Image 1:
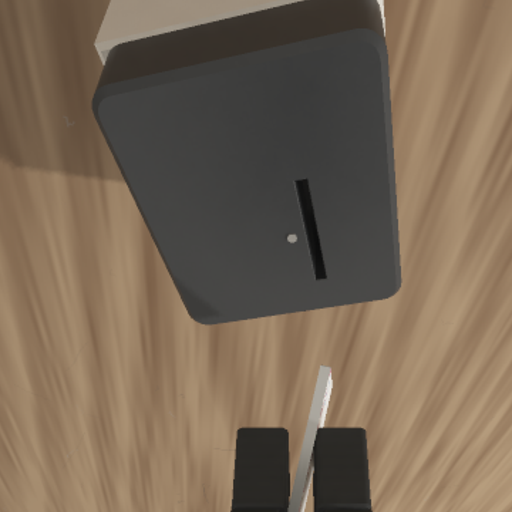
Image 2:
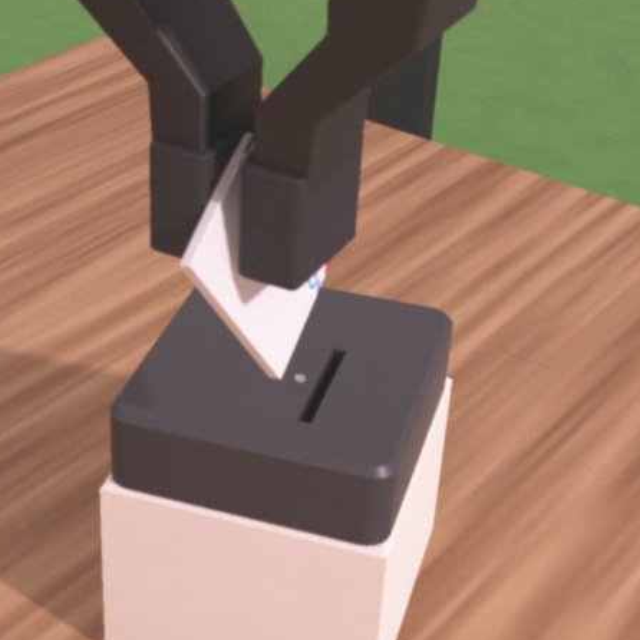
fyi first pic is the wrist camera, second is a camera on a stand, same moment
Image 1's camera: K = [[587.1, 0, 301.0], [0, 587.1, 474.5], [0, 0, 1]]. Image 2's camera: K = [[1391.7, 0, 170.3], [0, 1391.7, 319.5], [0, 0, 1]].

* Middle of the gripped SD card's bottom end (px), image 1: (327, 376)
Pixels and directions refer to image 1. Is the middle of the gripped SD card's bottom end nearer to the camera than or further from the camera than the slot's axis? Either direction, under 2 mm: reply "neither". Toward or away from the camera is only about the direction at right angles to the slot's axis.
Further
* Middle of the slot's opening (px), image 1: (311, 234)
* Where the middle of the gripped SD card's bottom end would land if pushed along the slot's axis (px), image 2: (295, 437)
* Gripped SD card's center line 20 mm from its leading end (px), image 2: (251, 244)
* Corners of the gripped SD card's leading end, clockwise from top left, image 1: (320, 364), (331, 366), (332, 385), (323, 383)
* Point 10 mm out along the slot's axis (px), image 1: (312, 265)
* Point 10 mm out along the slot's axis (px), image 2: (325, 337)
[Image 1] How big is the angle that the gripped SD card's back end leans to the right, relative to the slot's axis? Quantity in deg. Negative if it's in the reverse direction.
-14
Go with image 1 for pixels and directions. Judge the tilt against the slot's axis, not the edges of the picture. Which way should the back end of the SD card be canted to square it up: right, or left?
It should be canted right.
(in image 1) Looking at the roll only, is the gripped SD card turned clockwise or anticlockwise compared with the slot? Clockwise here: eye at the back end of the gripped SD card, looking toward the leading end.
Clockwise
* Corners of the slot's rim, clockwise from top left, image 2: (333, 348), (346, 350), (310, 422), (296, 419)
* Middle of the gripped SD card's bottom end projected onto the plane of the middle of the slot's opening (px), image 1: (324, 296)
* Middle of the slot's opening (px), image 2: (322, 384)
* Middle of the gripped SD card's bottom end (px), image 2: (302, 315)
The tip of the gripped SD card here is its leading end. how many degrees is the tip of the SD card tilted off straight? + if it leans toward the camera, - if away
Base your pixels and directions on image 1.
+31°
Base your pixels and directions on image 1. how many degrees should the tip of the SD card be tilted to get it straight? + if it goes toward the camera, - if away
-31°
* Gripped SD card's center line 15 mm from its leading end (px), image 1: (311, 444)
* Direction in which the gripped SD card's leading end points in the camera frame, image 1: [0.22, -0.98, -0.01]
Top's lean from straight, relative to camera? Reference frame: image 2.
24° toward the camera.
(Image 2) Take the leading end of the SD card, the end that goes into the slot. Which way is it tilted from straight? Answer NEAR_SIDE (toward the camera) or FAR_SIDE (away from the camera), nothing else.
FAR_SIDE
